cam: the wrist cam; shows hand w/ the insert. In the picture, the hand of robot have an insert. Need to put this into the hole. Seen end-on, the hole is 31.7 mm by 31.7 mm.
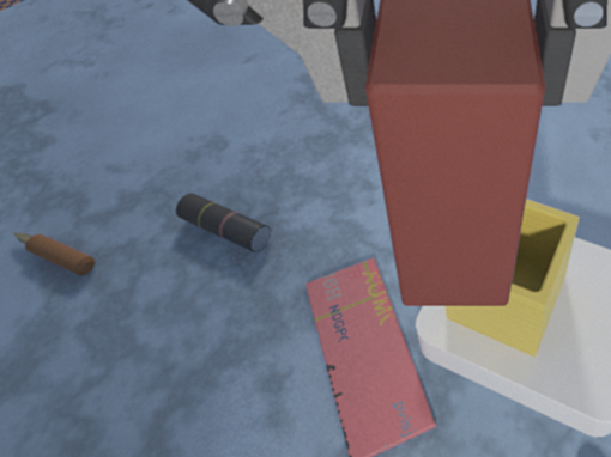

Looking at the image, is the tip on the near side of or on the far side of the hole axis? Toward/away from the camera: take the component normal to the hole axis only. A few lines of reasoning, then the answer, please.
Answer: Tip at (455, 260), hole at (511, 239)
Gap along the axis ≈ 17.3 mm
Pushed straight in, it lands at (457, 287)
Its miss has a component of 48.9 px to the near side
Scale that way ≈ 2.54 px/mm
Offset = 48.9 / 2.54 = 19.3 mm
=> Near side

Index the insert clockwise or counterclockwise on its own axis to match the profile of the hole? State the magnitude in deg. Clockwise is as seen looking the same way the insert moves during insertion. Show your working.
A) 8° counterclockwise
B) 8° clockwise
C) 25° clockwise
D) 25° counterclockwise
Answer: Across its tip, its midline runs from (408, 260) to (501, 260)
Matched to the hole, that would run from (414, 243) to (498, 278)
So it's rolled about 25° counterclockwise
=> C

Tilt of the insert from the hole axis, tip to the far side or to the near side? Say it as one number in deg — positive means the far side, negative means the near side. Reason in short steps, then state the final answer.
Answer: Tip at (455, 260)
50 mm back along its center line: (455, 154)
If it were straight, that would be at (447, 151)
The difference has a component of 2.9 px to the near side
At about 3.08 px/mm, that's 2.9 / 3.08 = 0.9 mm
Its rear end leans asin(0.9 / 50) = 1° that way, so its tip points to the far side
=> 1

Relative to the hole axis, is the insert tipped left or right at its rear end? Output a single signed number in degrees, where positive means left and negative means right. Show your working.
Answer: Tip at (455, 260)
50 mm back along its center line: (455, 154)
If it were straight, that would be at (447, 151)
The difference has a component of 8.4 px right
At about 4.16 px/mm, that's 8.4 / 4.16 = 2.0 mm
Its rear end leans asin(2.0 / 50) = 2° that way, so its tip points left
=> -2

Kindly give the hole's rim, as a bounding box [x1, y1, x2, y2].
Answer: [452, 193, 567, 293]

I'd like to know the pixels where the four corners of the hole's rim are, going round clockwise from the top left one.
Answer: (487, 193), (567, 220), (539, 293), (452, 258)
